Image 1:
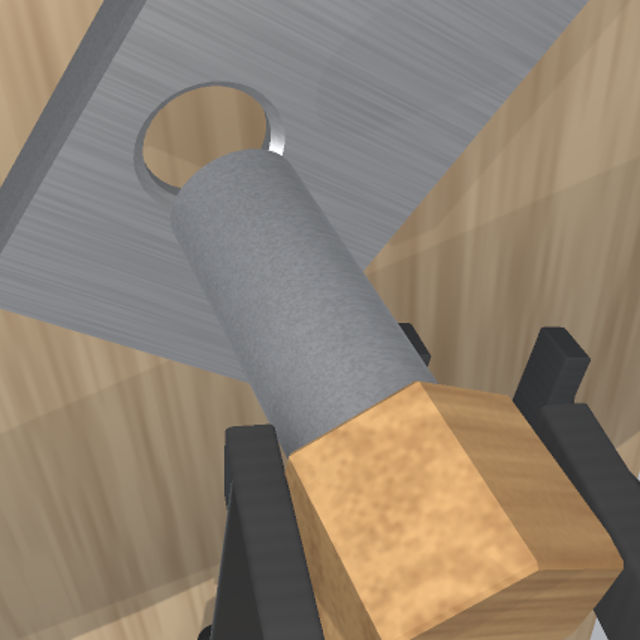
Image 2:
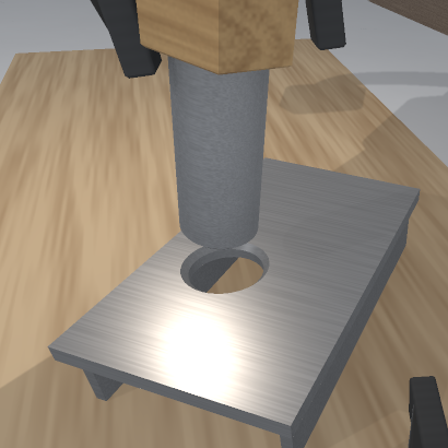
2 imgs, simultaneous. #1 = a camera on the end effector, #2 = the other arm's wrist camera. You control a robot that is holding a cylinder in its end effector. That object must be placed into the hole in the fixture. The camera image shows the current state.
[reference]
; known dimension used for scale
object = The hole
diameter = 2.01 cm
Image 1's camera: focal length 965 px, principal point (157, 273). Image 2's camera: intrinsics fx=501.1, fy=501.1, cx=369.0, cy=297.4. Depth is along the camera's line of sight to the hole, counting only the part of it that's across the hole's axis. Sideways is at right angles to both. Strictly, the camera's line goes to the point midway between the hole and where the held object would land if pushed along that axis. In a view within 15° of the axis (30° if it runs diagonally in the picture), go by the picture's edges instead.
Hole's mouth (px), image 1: (209, 150)
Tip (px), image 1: (229, 194)
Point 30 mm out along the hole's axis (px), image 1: (261, 275)
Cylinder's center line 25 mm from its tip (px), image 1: (303, 321)
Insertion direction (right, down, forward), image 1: [-0.18, -0.63, 0.76]
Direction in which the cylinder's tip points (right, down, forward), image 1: [-0.32, -0.69, 0.65]
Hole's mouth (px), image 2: (225, 265)
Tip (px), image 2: (219, 229)
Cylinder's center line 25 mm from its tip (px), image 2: (219, 142)
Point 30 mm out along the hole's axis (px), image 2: (206, 163)
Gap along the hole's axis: 11.6 mm
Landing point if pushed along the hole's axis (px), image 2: (226, 265)
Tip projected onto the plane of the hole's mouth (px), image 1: (211, 151)

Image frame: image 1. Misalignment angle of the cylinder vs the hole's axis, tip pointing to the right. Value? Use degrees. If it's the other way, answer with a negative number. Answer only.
-6

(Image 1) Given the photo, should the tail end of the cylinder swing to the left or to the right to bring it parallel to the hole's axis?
Left

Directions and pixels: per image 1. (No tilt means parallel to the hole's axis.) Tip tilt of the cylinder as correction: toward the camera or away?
As correction, the tip should be tilted 9° away from the camera.

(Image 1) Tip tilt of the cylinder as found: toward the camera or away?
As found, the tip is tilted 9° toward the camera.

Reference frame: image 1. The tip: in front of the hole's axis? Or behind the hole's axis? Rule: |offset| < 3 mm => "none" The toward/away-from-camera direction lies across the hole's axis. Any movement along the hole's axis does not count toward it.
none
